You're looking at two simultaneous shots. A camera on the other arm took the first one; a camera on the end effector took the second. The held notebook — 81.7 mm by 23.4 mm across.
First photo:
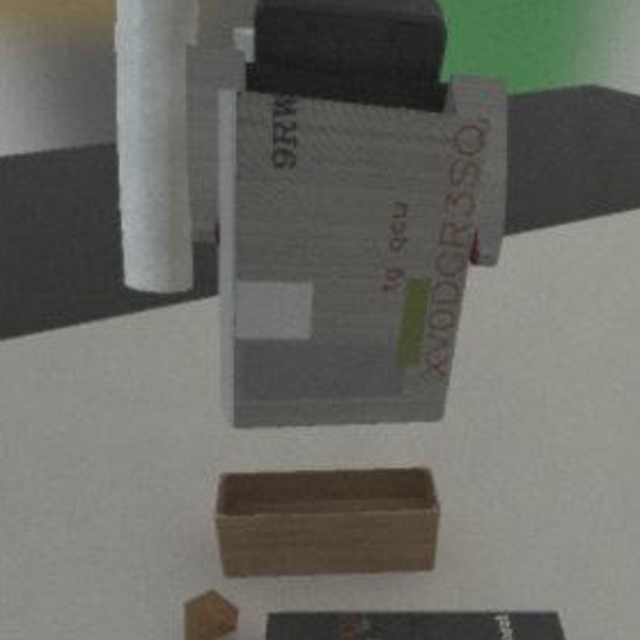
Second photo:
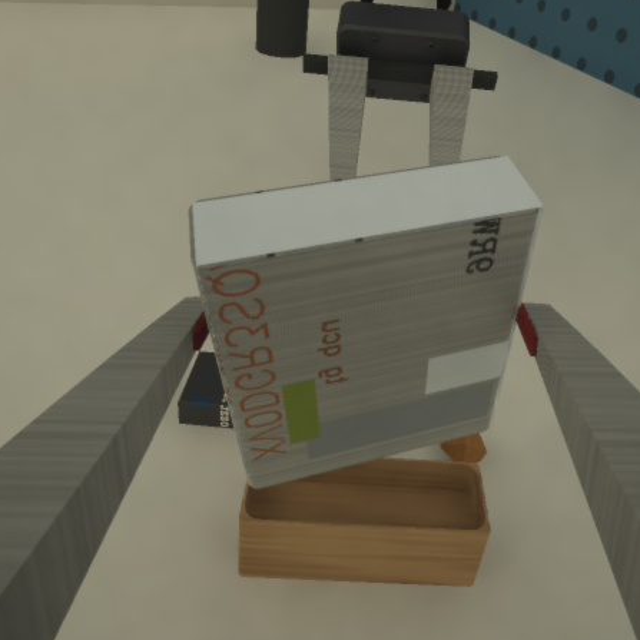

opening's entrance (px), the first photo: (327,491)
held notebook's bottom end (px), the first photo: (334,413)
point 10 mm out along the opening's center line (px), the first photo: (326,471)
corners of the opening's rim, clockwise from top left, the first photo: (222,474), (428,468), (438,509), (216,516)
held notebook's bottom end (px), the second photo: (367,427)
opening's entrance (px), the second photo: (367,489)
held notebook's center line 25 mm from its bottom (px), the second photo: (367,384)
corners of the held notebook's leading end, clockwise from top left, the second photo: (241,425), (468,373), (492,429), (248,491)
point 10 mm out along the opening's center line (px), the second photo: (370,471)
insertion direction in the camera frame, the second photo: [-0.12, 0.87, 0.48]
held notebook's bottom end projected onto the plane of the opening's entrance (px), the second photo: (357,494)
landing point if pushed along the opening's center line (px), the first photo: (335,487)
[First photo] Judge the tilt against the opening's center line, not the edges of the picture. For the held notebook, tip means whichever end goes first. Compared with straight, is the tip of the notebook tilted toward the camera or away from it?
The tip is tilted 11° toward the camera.
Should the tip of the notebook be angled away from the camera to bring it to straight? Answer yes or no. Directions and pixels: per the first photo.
yes
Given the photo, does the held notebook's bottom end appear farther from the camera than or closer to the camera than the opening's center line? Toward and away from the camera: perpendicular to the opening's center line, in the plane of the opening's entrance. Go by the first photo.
farther
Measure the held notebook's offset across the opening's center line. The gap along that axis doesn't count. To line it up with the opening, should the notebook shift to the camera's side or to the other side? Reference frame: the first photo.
the camera's side
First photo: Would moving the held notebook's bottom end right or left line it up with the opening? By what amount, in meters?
0.0034 m left
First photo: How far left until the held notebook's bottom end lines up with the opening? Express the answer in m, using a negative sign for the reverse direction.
0.0034
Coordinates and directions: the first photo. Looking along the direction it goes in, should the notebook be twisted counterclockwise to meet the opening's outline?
No.
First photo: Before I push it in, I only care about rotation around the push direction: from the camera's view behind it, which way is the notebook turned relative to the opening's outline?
Counterclockwise
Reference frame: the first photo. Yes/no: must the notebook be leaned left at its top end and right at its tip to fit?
yes
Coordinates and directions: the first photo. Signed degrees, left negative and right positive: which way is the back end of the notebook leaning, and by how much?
+5°
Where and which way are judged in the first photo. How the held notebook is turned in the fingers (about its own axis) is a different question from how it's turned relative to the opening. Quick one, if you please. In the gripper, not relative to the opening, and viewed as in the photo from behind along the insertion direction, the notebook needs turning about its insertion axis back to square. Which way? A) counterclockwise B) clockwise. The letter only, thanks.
B
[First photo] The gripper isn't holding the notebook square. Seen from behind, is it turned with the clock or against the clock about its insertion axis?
It's turned against the clock.
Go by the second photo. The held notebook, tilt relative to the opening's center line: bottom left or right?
right
